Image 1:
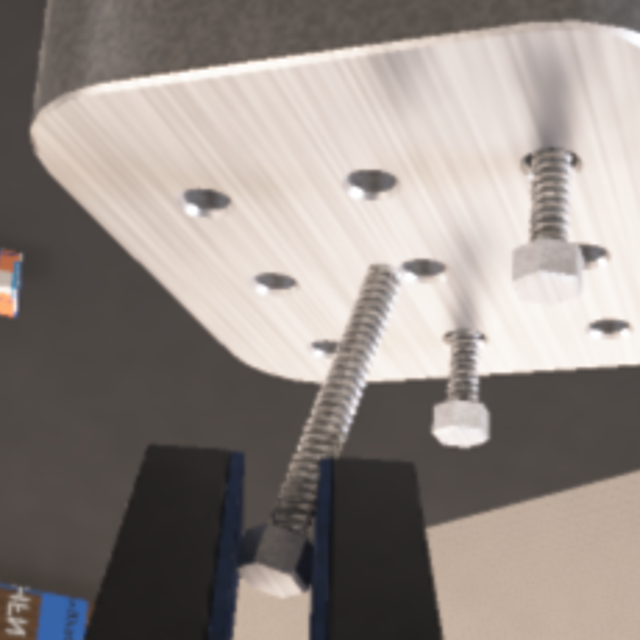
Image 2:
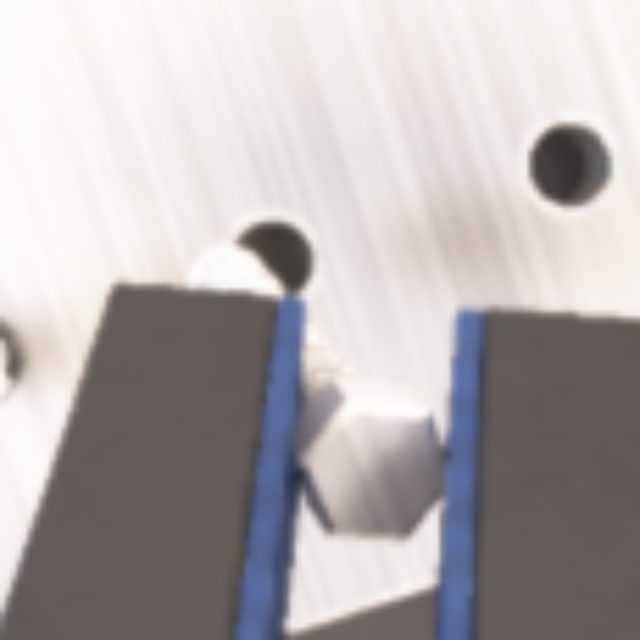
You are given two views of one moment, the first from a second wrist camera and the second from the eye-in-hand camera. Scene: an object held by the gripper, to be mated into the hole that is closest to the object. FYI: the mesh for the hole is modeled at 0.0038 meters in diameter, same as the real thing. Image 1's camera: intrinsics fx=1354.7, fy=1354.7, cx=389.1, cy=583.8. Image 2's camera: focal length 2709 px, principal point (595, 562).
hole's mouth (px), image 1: (372, 185)
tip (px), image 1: (385, 274)
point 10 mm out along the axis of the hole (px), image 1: (364, 305)
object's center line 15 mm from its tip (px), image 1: (323, 438)
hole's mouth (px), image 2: (271, 262)
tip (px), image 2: (227, 279)
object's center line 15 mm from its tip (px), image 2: (304, 377)
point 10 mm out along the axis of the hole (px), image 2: (260, 270)
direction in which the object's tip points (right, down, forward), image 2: [-0.31, -0.33, 0.89]
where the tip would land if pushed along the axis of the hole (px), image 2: (237, 272)
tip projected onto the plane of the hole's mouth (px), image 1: (391, 183)

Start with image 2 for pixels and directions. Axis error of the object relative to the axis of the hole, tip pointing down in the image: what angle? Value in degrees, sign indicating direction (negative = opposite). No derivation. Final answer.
-12

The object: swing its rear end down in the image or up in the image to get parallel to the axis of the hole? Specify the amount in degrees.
12 degrees up

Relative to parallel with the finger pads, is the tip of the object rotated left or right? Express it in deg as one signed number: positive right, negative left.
-15

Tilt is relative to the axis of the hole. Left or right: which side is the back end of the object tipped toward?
Right

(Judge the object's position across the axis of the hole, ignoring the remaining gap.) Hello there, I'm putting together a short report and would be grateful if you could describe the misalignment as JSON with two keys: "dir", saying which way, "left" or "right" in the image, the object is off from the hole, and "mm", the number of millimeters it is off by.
{"dir": "left", "mm": 1.5}

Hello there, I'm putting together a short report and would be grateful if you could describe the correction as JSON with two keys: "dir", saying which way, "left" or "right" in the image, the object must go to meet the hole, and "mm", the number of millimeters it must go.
{"dir": "right", "mm": 1.5}

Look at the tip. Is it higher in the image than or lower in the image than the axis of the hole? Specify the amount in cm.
0.04 cm lower
